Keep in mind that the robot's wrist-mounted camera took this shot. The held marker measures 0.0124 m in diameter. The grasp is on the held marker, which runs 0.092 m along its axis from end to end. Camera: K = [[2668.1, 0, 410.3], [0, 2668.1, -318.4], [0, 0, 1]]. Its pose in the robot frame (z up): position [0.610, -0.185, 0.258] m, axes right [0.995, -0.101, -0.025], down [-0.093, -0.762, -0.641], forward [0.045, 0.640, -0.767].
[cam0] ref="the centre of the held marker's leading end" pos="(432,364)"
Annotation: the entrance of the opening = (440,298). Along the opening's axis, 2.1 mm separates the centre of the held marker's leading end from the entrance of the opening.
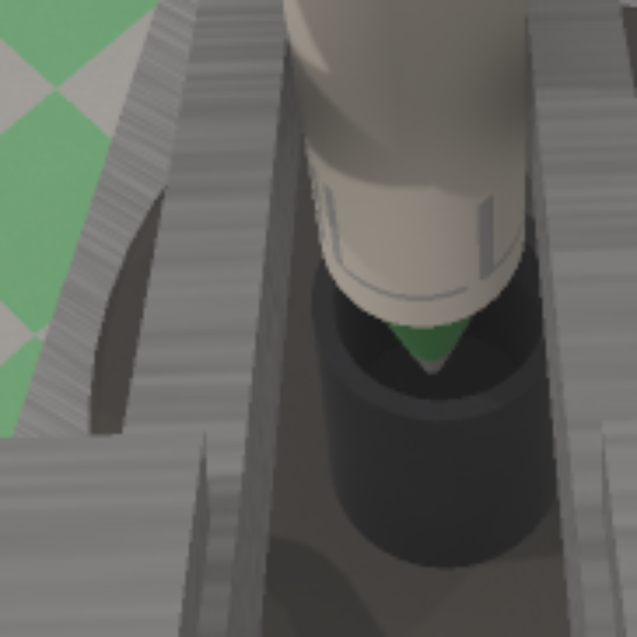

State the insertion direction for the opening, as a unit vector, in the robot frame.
[0.00, 0.00, -1.00]
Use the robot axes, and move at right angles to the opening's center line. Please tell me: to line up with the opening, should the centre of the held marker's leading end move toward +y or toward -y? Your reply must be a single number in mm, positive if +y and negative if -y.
5.9
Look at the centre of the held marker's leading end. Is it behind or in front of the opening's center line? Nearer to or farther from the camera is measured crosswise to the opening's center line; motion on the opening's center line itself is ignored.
In front
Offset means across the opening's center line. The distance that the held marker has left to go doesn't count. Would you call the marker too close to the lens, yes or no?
Yes
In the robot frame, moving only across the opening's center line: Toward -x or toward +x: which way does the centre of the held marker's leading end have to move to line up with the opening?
+x
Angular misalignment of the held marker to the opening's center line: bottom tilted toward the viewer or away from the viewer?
Away
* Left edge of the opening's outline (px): (332,302)
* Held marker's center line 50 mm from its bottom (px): (408,40)
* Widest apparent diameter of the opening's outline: 216 px
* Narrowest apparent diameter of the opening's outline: 196 px
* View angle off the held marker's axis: 19°
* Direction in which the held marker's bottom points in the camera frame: [0.03, 0.55, 0.83]
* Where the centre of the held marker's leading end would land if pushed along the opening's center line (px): (433,378)
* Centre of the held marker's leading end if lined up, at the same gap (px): (439,284)
